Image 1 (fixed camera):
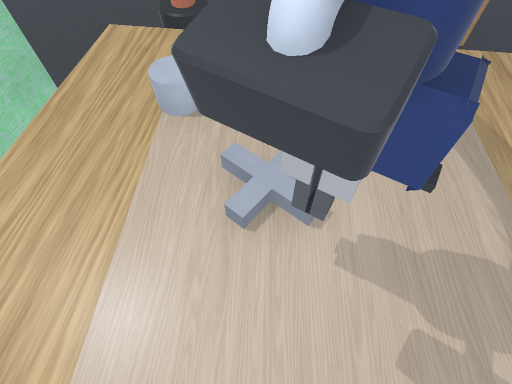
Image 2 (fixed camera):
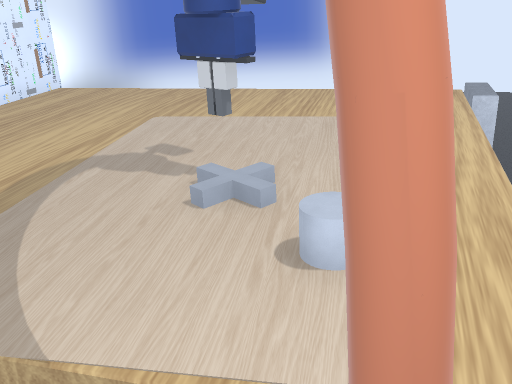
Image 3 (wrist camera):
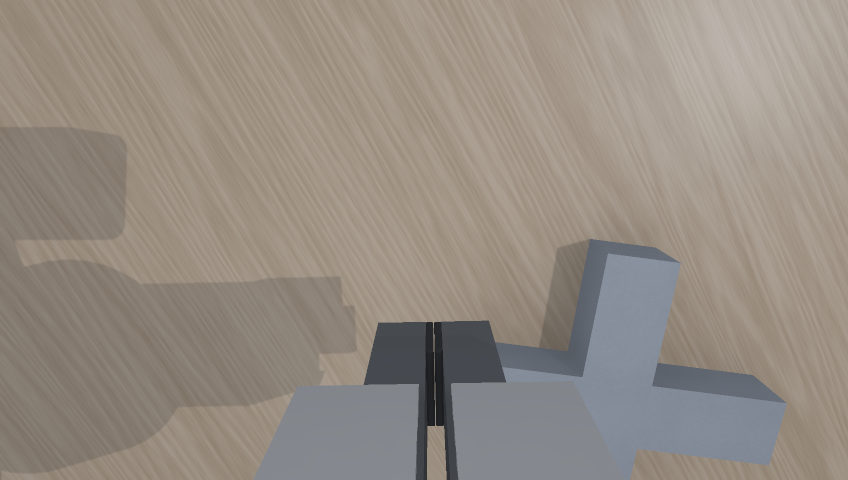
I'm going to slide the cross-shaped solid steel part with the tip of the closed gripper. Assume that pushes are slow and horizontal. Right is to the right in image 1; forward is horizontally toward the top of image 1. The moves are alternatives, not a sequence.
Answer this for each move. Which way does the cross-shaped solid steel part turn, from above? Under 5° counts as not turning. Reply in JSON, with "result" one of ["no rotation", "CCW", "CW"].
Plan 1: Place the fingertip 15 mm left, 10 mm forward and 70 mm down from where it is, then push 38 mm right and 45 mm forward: {"result": "CCW"}
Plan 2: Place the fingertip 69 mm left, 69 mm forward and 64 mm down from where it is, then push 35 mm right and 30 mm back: {"result": "CCW"}
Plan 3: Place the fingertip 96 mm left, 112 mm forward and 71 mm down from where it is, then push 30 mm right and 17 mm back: {"result": "no rotation"}
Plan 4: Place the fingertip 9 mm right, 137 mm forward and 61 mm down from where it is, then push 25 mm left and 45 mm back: {"result": "no rotation"}
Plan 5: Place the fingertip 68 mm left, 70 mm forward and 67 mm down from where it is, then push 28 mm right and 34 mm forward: {"result": "CW"}
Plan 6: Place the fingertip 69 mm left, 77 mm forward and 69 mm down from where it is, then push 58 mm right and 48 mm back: {"result": "CCW"}
